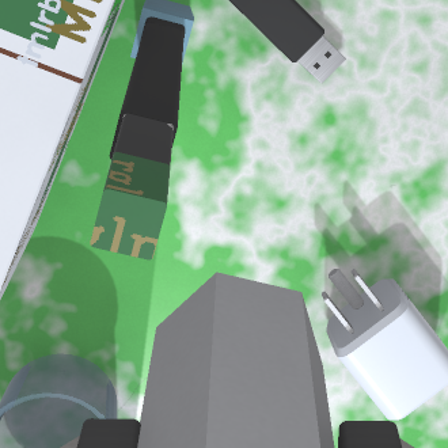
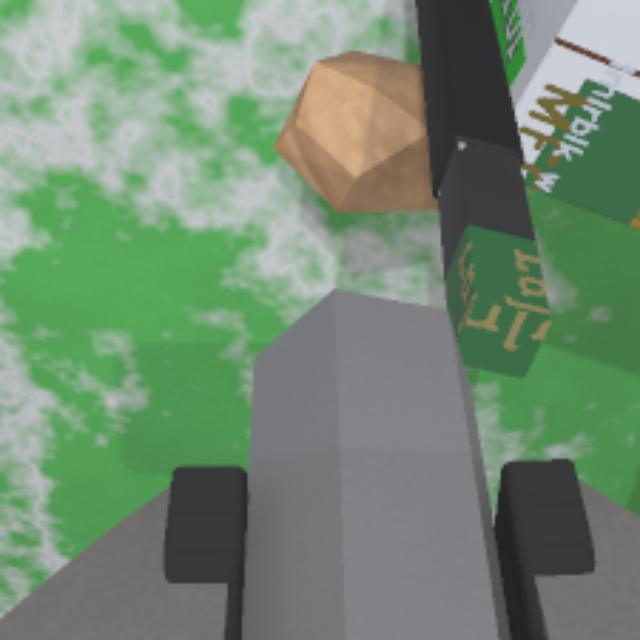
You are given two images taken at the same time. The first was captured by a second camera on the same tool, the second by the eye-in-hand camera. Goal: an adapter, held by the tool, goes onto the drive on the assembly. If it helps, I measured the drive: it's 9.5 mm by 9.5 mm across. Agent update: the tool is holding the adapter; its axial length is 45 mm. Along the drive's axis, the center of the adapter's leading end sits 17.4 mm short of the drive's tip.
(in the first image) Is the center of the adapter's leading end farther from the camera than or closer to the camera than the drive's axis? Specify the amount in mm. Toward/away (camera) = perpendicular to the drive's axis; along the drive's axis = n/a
9 mm farther
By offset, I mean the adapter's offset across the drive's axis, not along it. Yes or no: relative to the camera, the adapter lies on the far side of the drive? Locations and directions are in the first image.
Yes
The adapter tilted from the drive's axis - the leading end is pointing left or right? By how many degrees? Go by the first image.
3° right
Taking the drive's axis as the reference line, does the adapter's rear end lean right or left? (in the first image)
left
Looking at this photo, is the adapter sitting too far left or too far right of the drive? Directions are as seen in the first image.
It's sitting too far right.
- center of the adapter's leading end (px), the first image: (240, 345)
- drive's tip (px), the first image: (128, 224)
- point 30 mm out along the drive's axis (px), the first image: (108, 336)
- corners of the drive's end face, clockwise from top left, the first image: (104, 188), (168, 203), (152, 260), (89, 246)
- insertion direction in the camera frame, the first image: [-0.05, -0.26, 0.96]
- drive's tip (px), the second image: (500, 340)
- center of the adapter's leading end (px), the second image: (365, 375)
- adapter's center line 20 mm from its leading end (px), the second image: (374, 519)
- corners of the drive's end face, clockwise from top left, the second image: (474, 300), (553, 318), (524, 379), (448, 362)
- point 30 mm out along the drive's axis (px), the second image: (522, 532)
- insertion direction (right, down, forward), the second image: [0.08, -0.55, 0.83]
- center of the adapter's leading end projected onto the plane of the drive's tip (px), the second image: (366, 273)
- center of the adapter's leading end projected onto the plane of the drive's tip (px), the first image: (234, 280)
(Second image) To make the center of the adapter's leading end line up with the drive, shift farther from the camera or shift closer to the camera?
farther
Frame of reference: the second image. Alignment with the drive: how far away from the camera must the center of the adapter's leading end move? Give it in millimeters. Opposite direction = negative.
11
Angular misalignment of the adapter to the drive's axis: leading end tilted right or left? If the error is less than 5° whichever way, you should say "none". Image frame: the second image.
none
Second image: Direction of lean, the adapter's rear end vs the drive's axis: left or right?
right
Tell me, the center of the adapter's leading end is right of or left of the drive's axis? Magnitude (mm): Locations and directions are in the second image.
15 mm left
